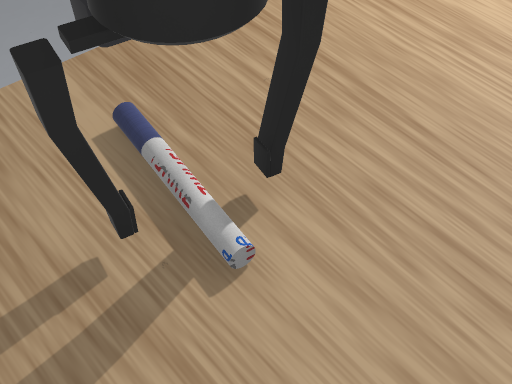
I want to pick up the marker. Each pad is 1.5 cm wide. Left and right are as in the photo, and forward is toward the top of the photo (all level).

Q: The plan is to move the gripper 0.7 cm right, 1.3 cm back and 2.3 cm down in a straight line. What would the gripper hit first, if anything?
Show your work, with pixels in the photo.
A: Path of the gripper's tip: [198, 195] to [213, 241]
Height above the table: 1.5 cm to -0.8 cm
After 1.9 cm, a finger hits the table at [278, 207].
Answer: The table
